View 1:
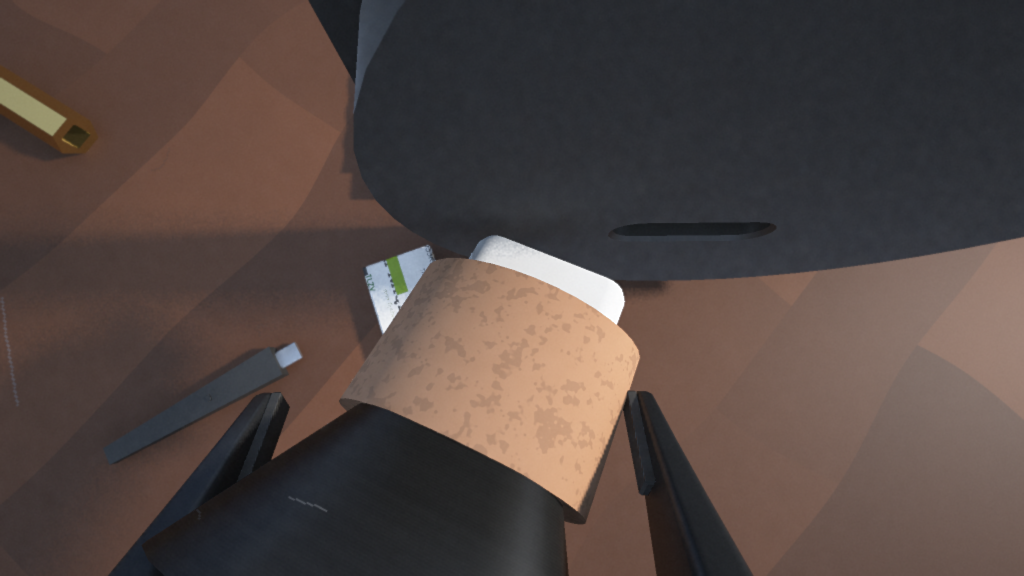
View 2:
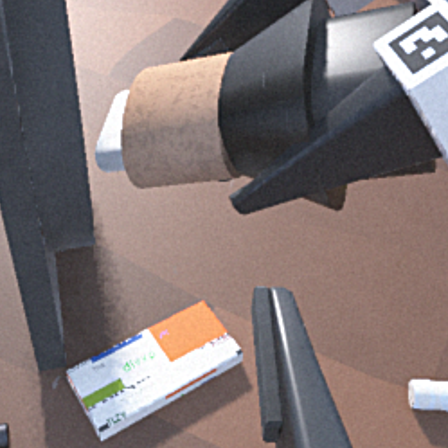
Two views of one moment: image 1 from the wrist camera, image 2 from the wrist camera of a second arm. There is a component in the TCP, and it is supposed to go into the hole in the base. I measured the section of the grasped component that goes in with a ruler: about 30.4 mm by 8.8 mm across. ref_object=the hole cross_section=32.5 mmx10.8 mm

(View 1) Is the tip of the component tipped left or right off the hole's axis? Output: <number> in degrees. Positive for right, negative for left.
19

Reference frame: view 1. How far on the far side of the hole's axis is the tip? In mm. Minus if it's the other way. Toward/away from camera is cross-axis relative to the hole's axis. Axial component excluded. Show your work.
View 1: tip at (551, 269), hole at (690, 232)
View 2: tip at (112, 131), hole at (72, 93)
Let g be the gap along the axis, d the offset away from view 1's camera, and s the offset to the right in view 1
s ≈ -27.7 mm
In view 1 it looks 4.3 mm out along the axis: 0.96 g + 0.28 d + 0.04 s = 4.3
In view 2 it looks 12.3 mm across the axis (down is positive): 0.65 d - 0.76 s = 12.3
Solving: g = 9.6 mm, d = -13.5 mm
Final answer: -13.5

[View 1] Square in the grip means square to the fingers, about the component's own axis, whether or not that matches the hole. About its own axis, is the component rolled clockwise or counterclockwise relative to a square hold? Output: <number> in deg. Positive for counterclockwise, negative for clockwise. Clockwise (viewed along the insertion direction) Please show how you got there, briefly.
Across its tip, its midline runs from (484, 243) to (621, 297)
Square in the fingers, that would run from (485, 245) to (622, 295)
So it's rolled about 3° clockwise
Final answer: -3

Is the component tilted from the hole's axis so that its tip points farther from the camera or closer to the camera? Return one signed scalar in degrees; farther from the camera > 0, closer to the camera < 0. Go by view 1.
27

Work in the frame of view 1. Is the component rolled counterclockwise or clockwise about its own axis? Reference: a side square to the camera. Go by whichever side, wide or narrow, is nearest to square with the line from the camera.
counterclockwise
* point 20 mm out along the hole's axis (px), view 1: (697, 327)
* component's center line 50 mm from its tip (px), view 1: (422, 531)
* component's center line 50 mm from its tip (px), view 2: (276, 107)
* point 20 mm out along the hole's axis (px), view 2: (132, 86)
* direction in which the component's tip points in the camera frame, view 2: [-0.91, 0.13, 0.40]
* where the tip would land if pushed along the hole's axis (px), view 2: (80, 135)
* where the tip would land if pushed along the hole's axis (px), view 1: (550, 223)

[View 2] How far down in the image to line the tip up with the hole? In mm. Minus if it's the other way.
-13.1
